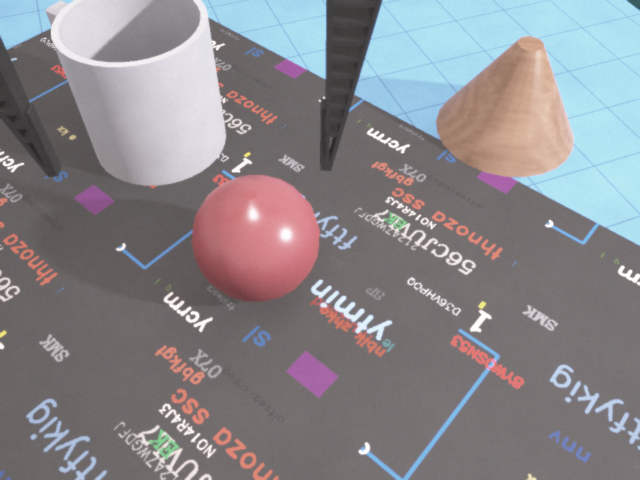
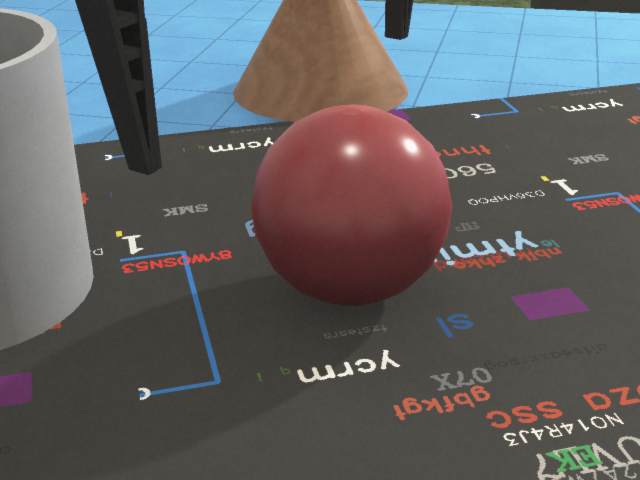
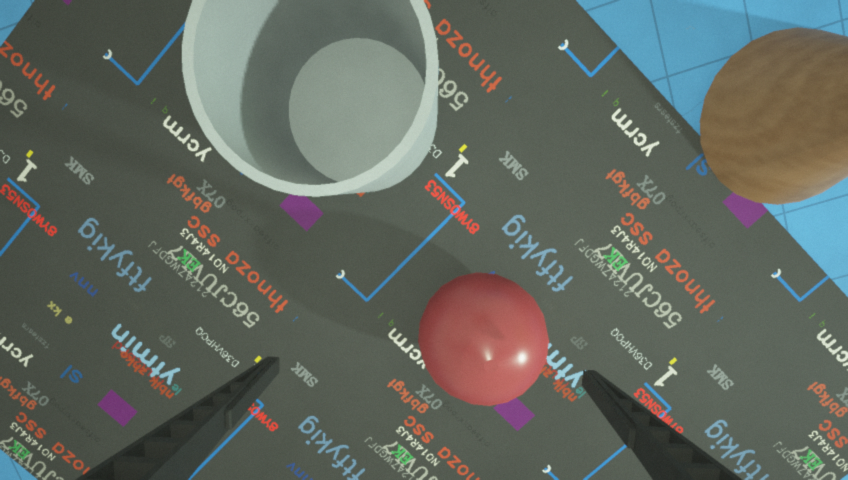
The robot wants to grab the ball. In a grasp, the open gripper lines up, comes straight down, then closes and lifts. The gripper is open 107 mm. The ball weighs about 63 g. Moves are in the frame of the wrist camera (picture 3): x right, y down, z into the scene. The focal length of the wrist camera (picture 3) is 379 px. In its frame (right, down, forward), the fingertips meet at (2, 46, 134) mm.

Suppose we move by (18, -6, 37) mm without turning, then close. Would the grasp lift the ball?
Yes

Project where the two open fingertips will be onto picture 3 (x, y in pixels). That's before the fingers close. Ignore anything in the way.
(350, 324) and (588, 334)

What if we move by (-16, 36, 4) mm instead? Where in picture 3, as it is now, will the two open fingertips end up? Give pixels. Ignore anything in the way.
(240, 457) and (532, 471)

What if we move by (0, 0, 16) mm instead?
(294, 351) and (565, 362)
